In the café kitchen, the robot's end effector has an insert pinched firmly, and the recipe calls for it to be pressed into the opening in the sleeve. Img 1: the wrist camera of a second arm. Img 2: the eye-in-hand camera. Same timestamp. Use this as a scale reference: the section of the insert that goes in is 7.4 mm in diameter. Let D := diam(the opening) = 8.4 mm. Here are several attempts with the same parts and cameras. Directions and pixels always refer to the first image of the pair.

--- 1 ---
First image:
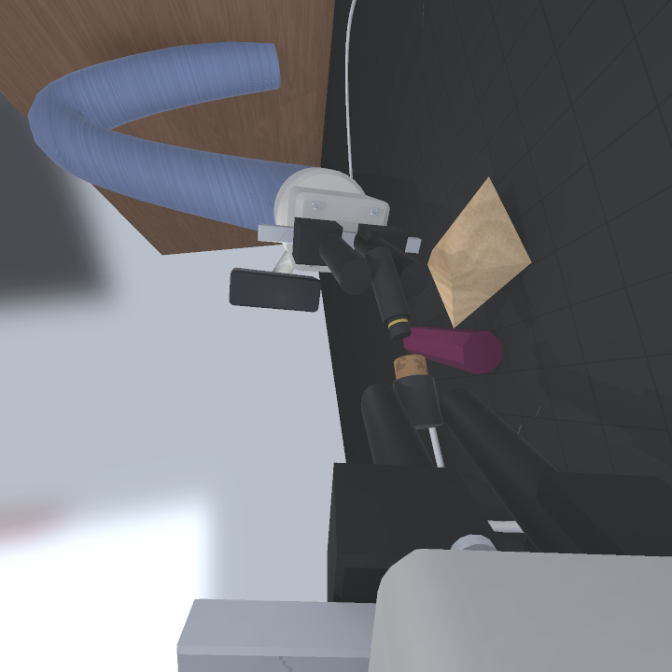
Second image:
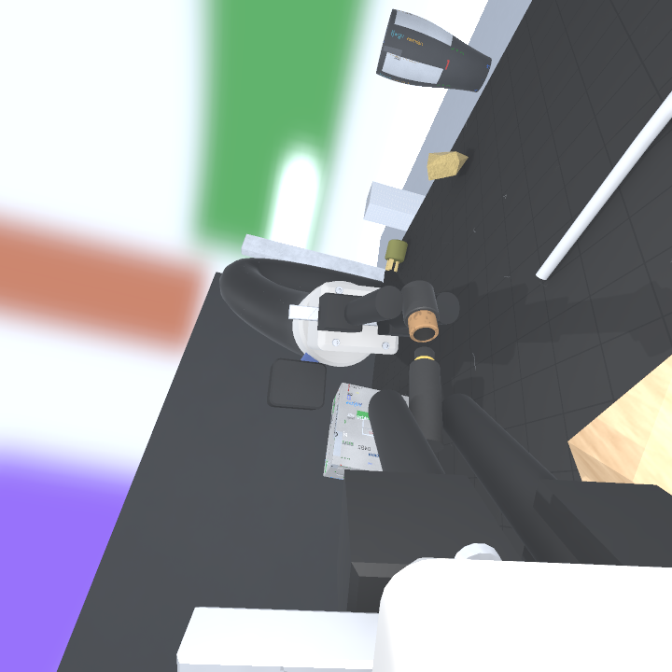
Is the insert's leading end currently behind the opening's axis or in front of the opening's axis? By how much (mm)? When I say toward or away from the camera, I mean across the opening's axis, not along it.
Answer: 0.5 mm in front
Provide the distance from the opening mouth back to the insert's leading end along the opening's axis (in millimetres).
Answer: 9.1

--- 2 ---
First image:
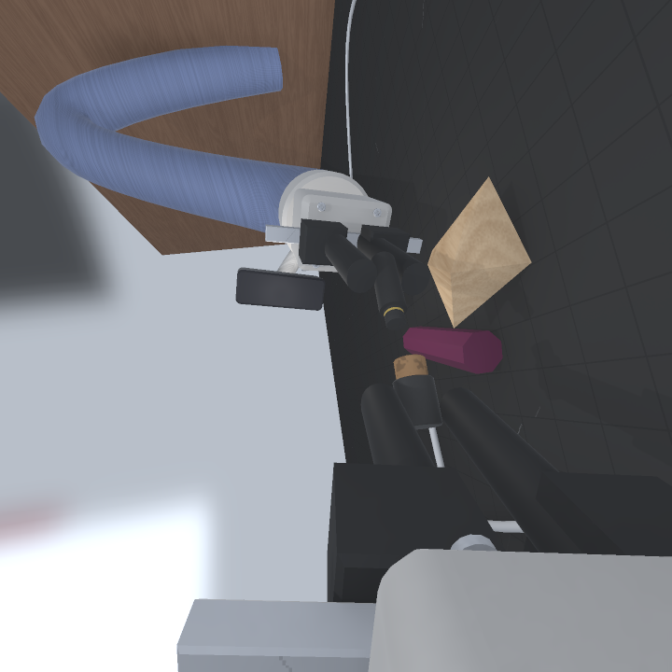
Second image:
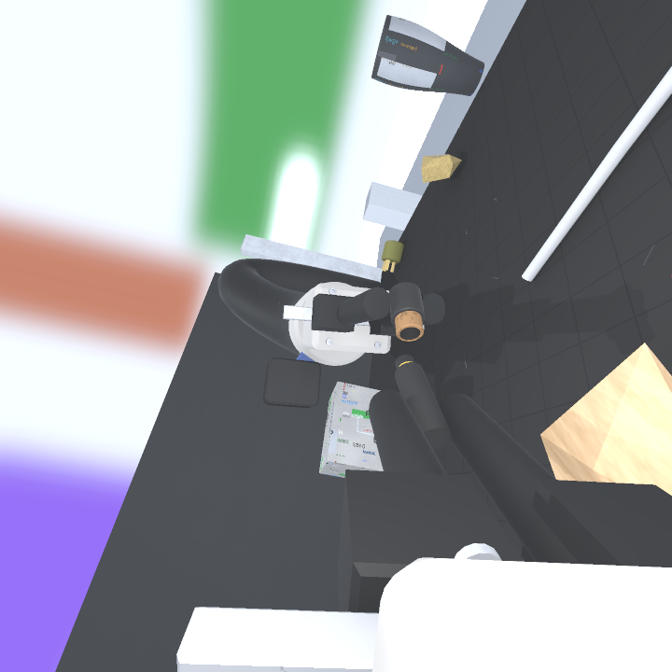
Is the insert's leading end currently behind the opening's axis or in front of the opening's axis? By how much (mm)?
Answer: 2.8 mm in front
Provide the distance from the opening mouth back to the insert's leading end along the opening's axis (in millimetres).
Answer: 13.2

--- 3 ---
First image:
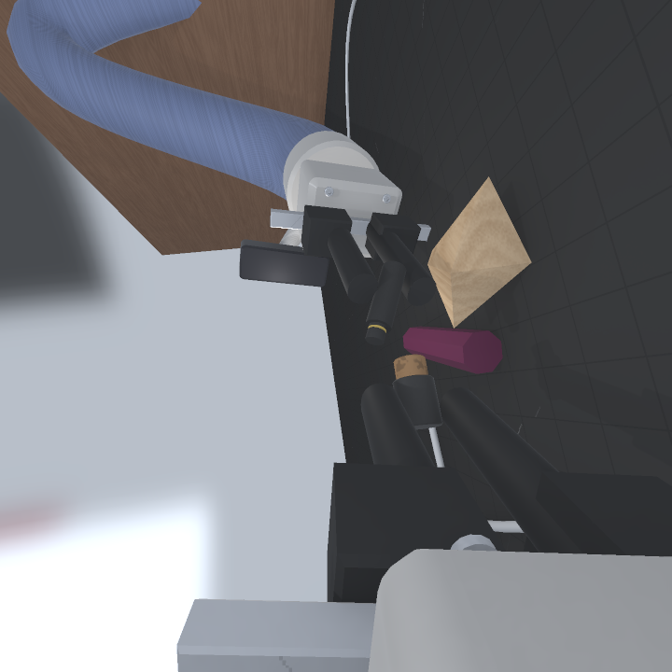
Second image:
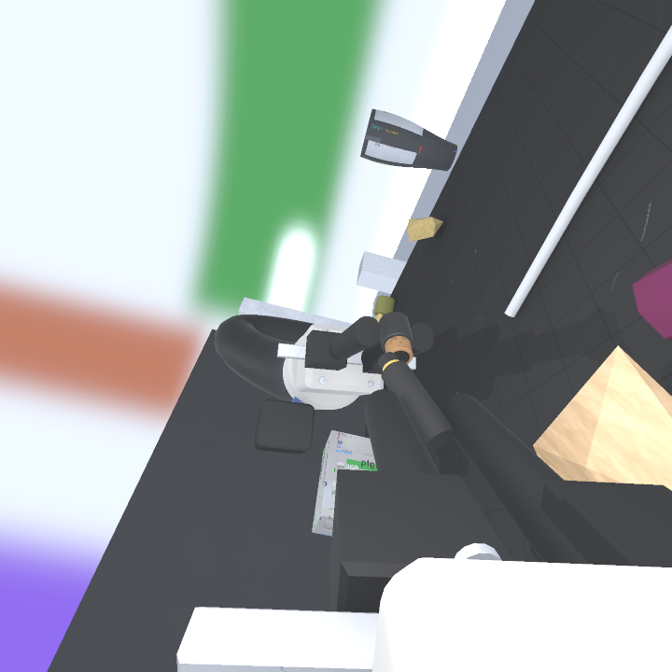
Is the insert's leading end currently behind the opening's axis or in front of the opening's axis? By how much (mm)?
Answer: 4.9 mm behind
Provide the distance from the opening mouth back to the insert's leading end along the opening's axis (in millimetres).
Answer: 10.8

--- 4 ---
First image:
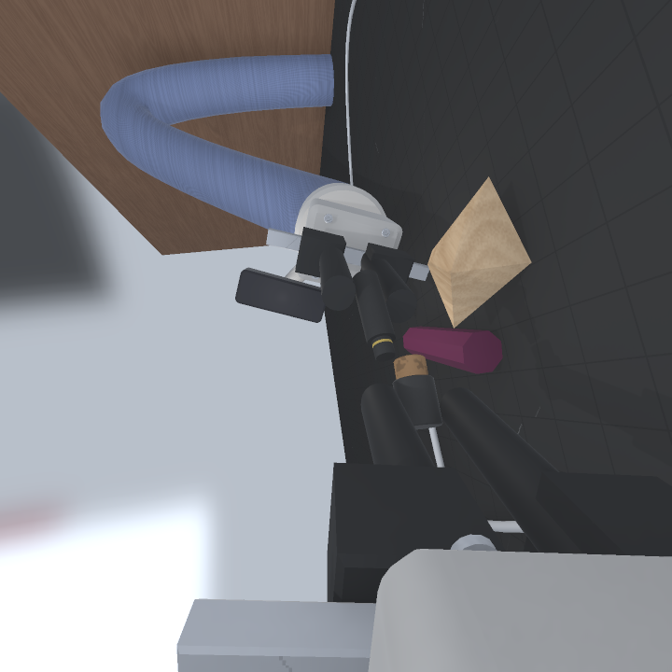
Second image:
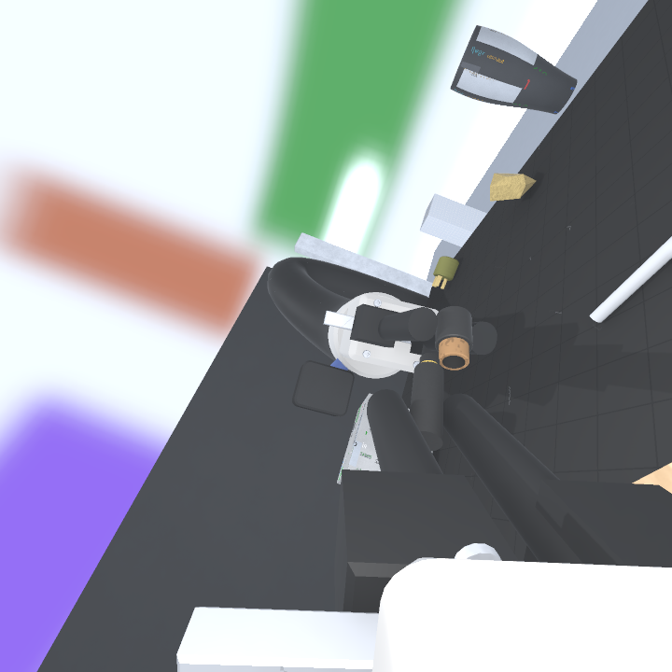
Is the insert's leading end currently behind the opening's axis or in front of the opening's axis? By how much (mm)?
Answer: 4.4 mm in front
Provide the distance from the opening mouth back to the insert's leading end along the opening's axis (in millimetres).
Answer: 0.7

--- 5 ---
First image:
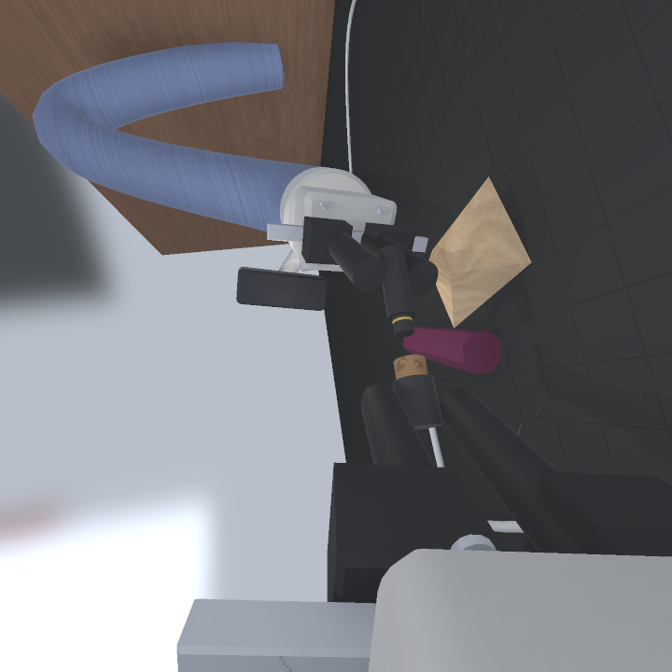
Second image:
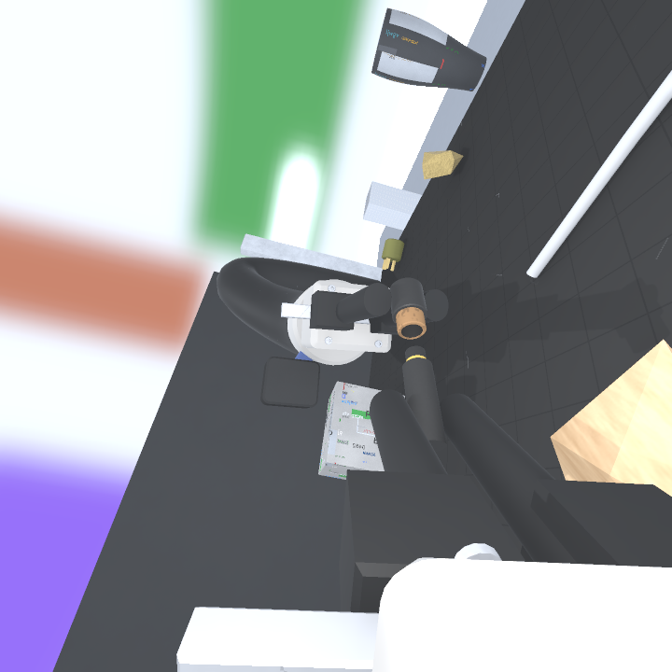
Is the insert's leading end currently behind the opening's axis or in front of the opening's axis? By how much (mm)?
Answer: 0.0 mm
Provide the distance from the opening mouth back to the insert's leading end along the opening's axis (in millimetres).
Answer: 10.0

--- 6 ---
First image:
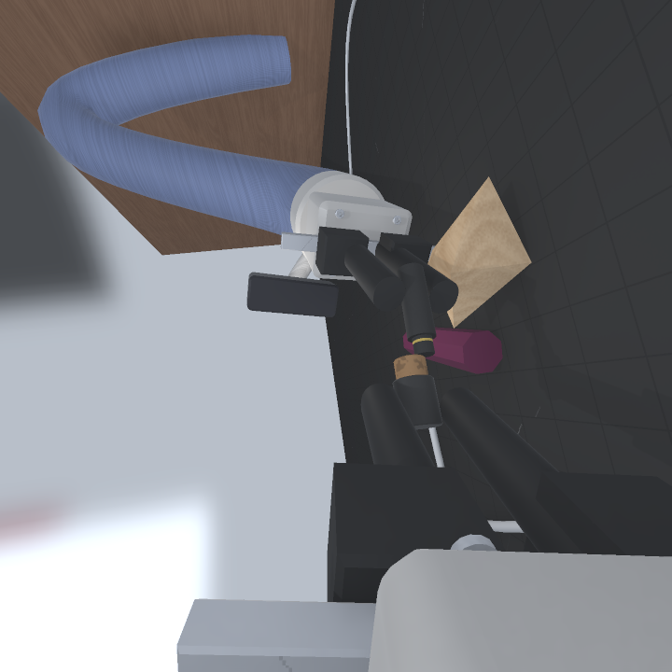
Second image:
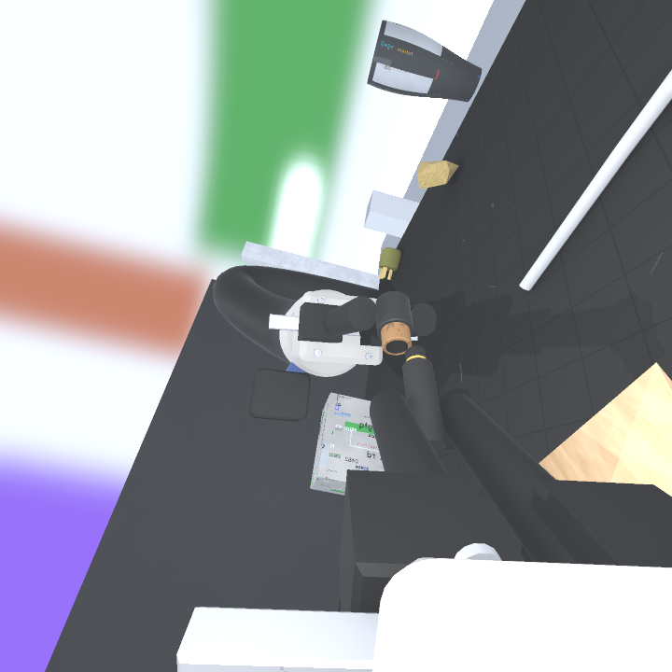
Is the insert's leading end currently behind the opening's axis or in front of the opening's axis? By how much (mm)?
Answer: 3.3 mm behind
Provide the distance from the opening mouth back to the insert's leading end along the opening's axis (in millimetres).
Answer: 1.7
